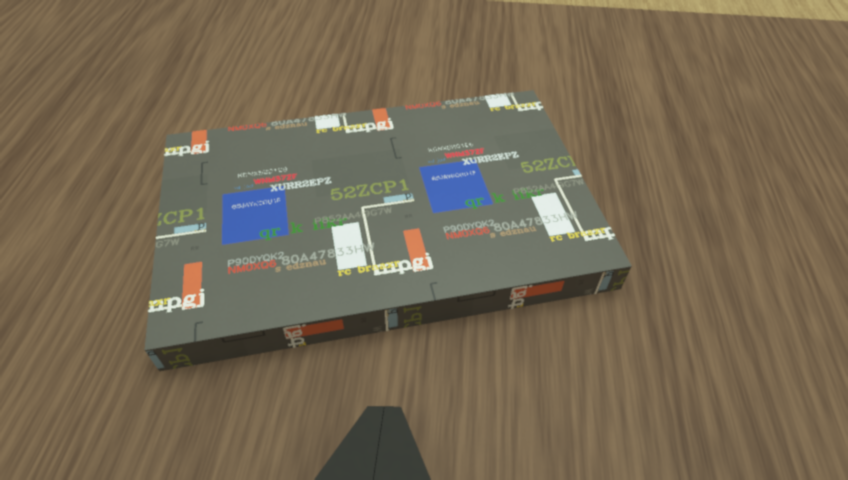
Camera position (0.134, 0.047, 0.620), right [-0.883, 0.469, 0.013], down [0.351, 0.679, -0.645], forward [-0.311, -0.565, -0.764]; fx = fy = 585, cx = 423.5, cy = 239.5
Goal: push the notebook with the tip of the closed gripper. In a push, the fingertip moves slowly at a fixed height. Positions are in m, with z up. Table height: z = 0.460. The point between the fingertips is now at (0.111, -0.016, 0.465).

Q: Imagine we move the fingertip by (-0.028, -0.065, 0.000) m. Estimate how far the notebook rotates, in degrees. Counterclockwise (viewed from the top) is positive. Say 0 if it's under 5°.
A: 0

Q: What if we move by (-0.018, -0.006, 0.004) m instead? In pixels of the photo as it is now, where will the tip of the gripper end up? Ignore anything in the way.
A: (431, 363)

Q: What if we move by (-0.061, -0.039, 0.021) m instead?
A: (500, 199)

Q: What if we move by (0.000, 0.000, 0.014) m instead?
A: (382, 394)
